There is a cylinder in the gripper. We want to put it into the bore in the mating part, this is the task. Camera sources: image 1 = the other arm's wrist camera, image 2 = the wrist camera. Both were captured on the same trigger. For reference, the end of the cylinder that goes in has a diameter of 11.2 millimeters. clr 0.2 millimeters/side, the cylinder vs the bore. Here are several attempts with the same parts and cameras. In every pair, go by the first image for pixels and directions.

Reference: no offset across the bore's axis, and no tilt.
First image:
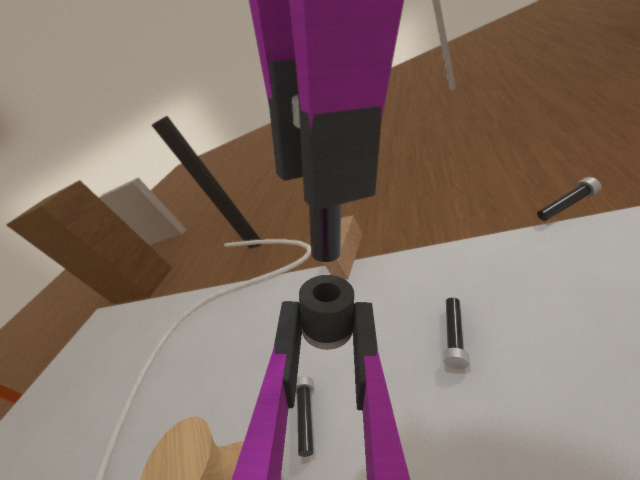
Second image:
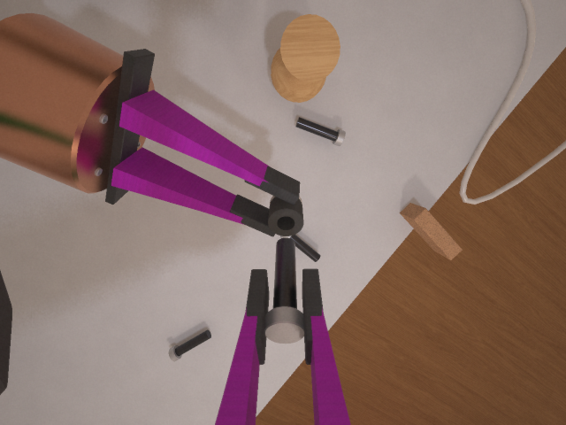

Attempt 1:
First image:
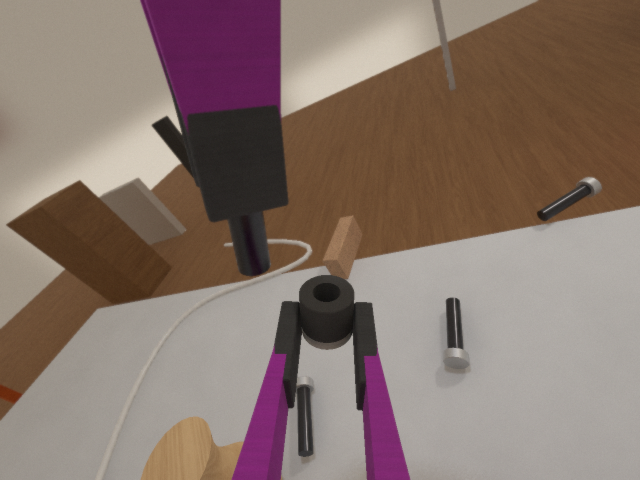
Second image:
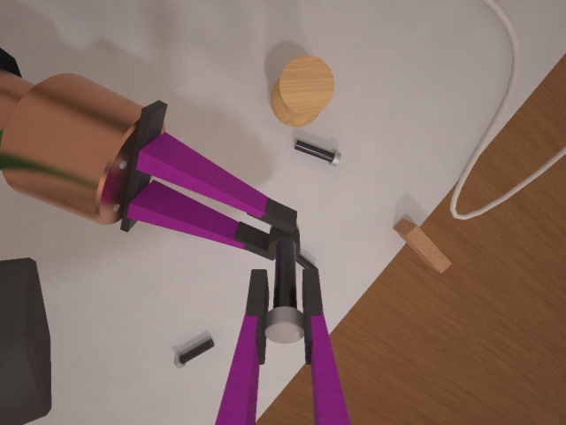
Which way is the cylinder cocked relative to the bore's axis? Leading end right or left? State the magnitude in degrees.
0.0°
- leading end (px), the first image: (254, 265)
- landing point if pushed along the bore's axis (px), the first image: (262, 311)
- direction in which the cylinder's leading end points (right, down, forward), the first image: [0.02, 0.84, 0.55]
